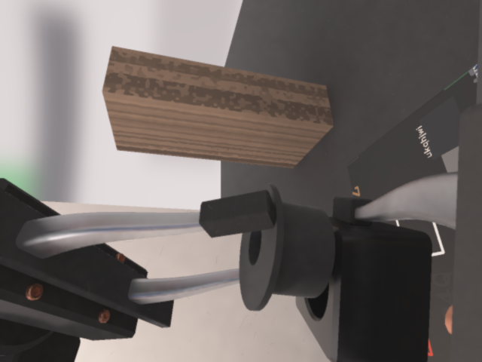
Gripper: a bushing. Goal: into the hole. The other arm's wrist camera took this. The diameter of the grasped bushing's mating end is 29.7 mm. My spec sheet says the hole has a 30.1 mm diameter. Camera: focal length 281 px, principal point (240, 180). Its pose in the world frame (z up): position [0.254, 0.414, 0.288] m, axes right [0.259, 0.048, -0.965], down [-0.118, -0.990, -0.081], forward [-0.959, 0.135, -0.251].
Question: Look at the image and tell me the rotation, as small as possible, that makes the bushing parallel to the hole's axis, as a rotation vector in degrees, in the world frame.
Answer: [6, -9, 1]
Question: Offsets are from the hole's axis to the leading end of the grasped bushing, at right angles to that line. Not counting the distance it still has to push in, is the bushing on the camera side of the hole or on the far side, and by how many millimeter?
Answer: On the camera side, 12.0 mm.
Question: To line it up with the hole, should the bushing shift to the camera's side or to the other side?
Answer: the other side
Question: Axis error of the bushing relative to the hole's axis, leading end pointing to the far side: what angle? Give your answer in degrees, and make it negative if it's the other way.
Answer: 9
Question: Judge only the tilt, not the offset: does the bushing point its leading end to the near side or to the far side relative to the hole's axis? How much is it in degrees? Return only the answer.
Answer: 9° to the far side
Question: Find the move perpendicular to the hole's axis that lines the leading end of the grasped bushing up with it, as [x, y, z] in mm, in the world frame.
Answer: [-10.6, -9.3, -2.1]
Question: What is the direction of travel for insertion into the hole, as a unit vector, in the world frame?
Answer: [0.20, 0.00, -0.98]
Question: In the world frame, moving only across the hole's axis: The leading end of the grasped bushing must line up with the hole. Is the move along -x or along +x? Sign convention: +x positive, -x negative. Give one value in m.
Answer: -0.0106
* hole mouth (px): (313, 273)
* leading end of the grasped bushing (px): (311, 250)
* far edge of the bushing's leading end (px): (293, 251)
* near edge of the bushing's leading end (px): (335, 250)
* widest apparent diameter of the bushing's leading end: 90 px
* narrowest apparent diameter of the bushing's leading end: 41 px
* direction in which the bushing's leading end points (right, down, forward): [0.97, 0.17, 0.19]
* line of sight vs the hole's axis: 72°
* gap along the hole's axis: 0.0043 m
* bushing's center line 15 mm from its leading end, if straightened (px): (267, 249)
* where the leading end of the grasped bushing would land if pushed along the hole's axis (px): (323, 251)
